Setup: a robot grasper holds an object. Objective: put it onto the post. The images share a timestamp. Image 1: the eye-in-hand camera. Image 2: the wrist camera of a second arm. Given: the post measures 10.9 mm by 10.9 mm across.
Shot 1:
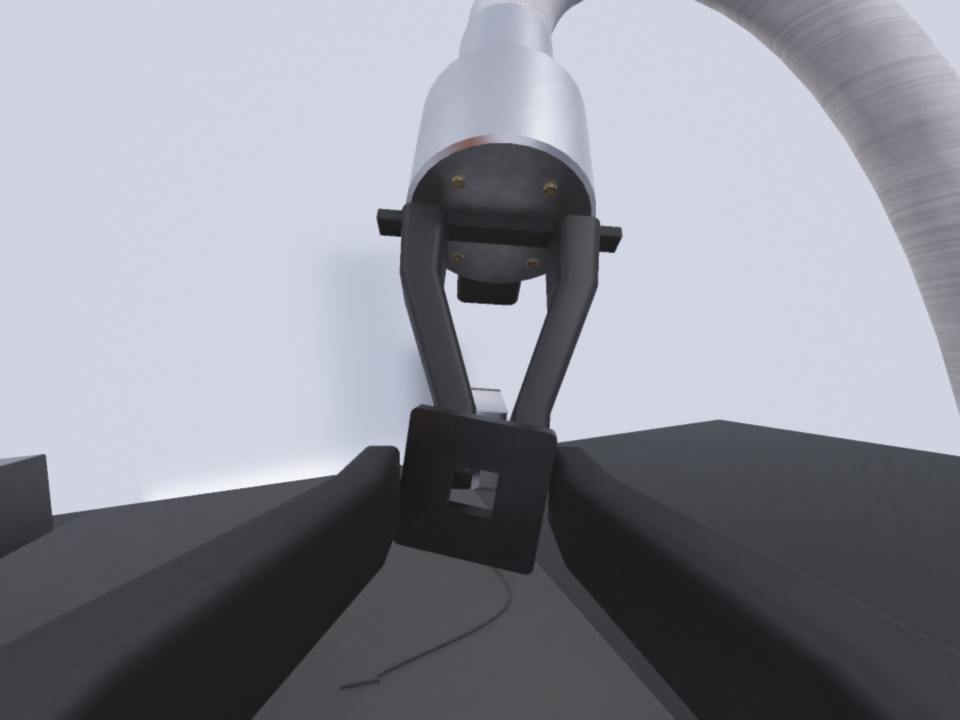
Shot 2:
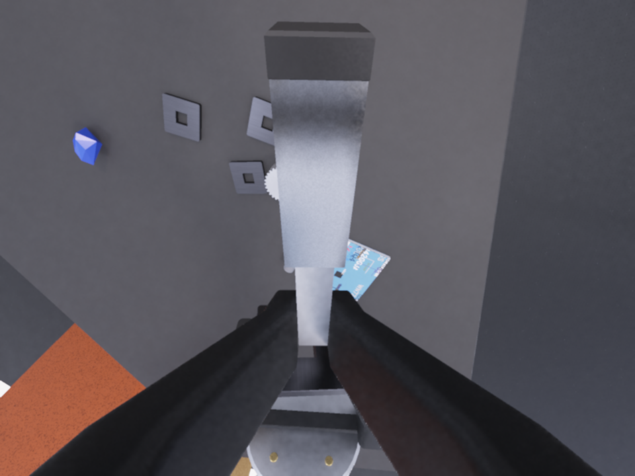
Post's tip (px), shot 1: (492,475)
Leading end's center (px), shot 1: (474,483)
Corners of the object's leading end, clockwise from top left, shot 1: (416,402), (557,429), (532,565), (398,533)
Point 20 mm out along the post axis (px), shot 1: (495,507)
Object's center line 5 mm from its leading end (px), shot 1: (471,491)
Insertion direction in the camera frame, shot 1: [-0.01, -0.12, 0.99]
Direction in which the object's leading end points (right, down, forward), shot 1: [0.15, -0.10, 0.98]
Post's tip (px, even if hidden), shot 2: (313,335)
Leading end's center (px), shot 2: (301,343)
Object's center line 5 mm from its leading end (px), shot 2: (299,349)
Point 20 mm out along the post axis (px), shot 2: (312,358)
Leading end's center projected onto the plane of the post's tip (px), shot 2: (300,335)
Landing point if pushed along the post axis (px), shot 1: (474,474)
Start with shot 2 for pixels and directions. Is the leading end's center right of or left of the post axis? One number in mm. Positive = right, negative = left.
-5
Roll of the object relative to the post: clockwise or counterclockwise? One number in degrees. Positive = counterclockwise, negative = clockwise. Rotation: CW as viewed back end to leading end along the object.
-5
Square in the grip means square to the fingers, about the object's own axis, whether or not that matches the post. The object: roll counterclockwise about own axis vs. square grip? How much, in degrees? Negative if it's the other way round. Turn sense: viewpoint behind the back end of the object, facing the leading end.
-9
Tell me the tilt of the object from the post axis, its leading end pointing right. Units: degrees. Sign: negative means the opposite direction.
9
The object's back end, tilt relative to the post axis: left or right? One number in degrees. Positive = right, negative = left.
-9
